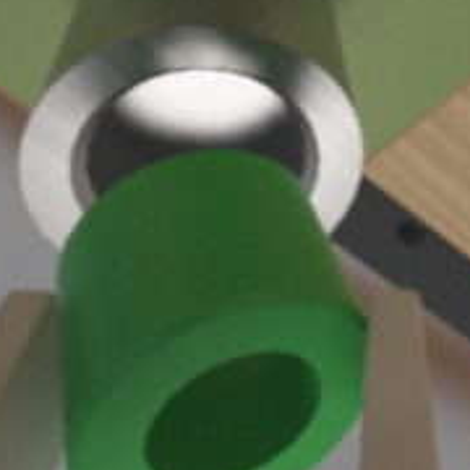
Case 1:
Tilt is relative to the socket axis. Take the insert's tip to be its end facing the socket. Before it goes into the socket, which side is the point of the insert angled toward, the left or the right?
It's angled toward the left.
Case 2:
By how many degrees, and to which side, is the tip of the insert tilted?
13° to the left
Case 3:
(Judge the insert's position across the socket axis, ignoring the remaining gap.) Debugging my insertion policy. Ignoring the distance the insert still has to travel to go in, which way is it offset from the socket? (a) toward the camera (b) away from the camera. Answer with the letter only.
a
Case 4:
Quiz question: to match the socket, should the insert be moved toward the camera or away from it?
Away from it
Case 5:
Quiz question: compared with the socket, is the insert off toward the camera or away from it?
Toward it
